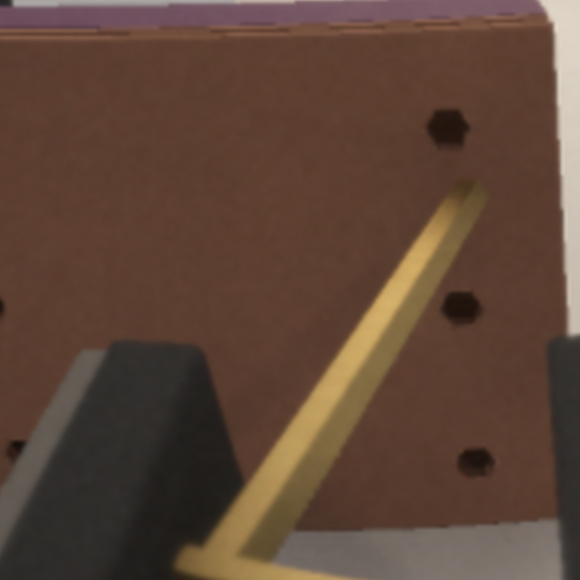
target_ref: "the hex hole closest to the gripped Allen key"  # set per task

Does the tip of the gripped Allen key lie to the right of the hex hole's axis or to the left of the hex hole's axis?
right
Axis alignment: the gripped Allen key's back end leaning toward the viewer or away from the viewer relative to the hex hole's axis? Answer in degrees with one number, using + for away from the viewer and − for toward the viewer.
+6
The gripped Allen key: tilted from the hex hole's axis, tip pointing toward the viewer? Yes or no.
yes
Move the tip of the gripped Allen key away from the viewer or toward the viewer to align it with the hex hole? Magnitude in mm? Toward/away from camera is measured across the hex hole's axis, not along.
8 mm toward
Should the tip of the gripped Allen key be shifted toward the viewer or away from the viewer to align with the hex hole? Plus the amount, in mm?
8 mm toward
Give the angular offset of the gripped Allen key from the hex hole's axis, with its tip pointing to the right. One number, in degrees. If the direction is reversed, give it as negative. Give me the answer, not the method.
+17
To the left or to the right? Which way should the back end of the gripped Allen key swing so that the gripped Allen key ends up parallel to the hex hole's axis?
right
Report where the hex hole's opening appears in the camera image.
(448, 129)
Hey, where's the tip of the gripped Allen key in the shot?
(470, 195)
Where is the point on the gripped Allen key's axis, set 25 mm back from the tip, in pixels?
(412, 286)
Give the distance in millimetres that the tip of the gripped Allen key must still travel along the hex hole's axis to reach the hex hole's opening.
Hard to tell from nearly end-on: probably 0 to 11 mm. A side view would help.
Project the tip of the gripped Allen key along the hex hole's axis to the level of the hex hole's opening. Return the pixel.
(469, 184)
